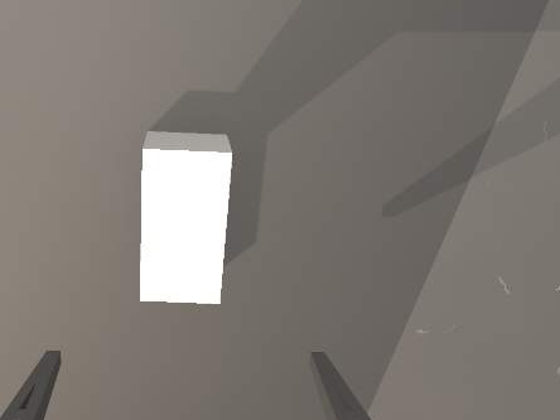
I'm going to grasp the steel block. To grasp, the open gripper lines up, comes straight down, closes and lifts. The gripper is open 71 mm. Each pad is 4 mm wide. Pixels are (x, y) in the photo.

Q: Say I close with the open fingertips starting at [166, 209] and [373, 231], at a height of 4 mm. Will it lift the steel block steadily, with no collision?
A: No
